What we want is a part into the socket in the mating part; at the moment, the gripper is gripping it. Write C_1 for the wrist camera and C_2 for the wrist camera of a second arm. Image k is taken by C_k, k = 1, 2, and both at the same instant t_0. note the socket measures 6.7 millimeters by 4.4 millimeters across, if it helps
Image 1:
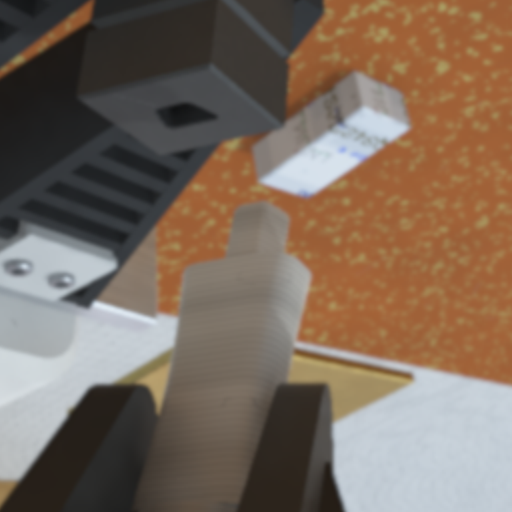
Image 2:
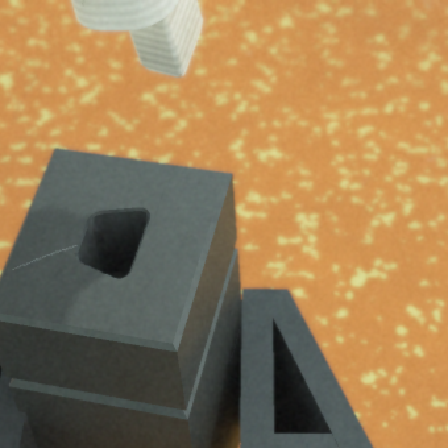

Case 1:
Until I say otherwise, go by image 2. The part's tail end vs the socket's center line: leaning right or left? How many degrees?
Left, 9 degrees
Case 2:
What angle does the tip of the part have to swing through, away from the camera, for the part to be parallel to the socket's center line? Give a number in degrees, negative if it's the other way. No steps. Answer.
+4
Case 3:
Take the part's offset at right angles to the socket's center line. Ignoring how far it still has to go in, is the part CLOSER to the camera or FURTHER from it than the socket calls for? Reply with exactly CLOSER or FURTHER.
FURTHER
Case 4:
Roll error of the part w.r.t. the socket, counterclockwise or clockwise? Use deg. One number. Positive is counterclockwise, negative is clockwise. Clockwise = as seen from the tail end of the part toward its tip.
0
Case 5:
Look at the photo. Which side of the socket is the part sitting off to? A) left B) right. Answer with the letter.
B
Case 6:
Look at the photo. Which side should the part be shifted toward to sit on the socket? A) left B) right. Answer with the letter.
A
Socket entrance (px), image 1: [183, 115]
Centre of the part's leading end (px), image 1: [259, 211]
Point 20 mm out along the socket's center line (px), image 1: [161, 285]
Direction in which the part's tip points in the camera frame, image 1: [0.06, -0.80, 0.59]
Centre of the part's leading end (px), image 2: [172, 52]
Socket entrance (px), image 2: [111, 239]
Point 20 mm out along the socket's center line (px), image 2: [69, 42]
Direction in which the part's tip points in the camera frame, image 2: [0.23, 0.59, 0.77]
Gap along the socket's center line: 12 mm
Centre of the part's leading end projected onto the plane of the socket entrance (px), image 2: [185, 162]
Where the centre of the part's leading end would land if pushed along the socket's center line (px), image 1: [267, 114]
